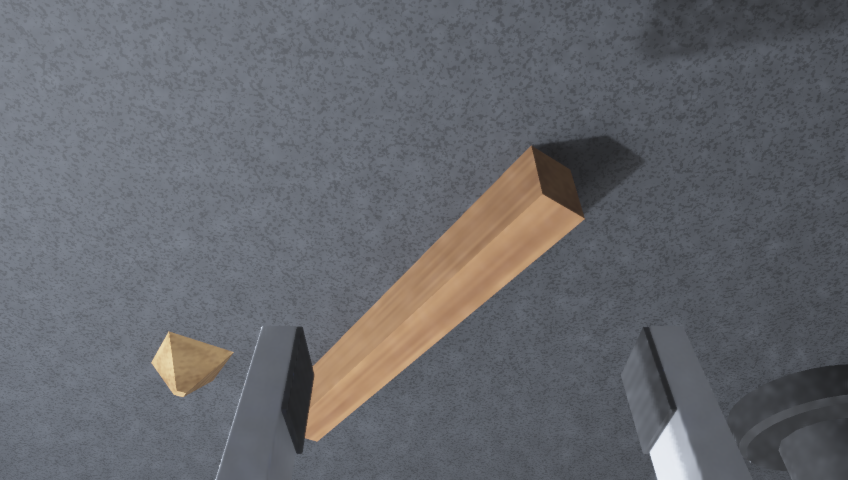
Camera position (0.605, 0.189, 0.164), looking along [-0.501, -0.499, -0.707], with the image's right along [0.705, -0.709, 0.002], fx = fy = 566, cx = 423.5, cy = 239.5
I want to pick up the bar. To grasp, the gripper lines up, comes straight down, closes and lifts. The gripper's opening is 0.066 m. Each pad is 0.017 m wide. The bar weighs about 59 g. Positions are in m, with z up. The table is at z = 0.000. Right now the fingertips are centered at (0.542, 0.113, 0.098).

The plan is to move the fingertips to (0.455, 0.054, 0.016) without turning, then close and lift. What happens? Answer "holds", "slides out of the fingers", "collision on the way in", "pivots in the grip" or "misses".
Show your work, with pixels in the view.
Open fingertips: (323, 326) and (475, 326)
Their height above the table: 0.016 m
Way in: clear.
The fingers overlap it by 0.010 m from their tips.
Width at the pads: 0.033 m
Once gripped, the pads press on it head-on.
Weight: about 59 g
Center of mass: (402, 324), 0.002 m horizontally from the middle of where it's gripped
The pads can hold that.
Answer: holds
